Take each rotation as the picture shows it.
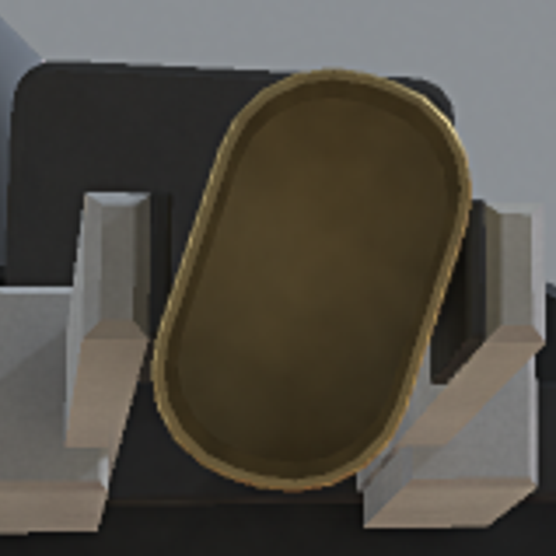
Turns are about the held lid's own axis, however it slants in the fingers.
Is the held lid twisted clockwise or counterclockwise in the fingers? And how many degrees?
Clockwise, 16°
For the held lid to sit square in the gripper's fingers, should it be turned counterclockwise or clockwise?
Counterclockwise
